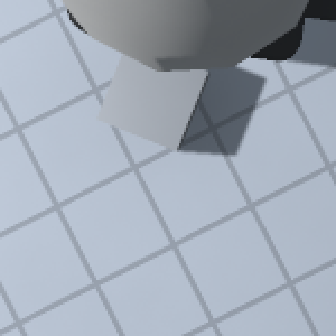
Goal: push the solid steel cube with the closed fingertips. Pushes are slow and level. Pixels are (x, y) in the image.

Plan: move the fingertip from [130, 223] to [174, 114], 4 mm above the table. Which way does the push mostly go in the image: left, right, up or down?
up

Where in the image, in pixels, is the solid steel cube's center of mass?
[154, 96]

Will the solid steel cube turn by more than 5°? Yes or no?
Yes
